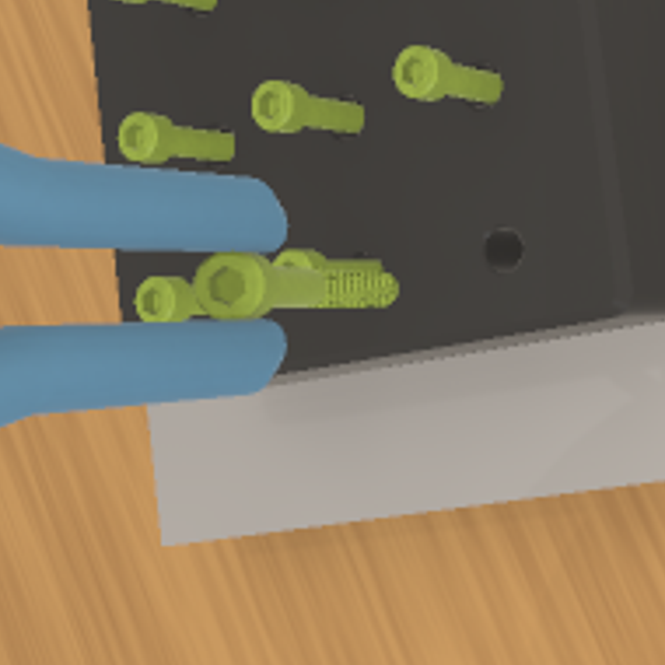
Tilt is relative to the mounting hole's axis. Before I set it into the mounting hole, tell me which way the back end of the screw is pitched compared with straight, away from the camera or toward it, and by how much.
Toward the camera by 18°

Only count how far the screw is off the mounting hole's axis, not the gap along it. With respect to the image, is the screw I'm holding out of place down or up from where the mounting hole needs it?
down

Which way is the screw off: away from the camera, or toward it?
away
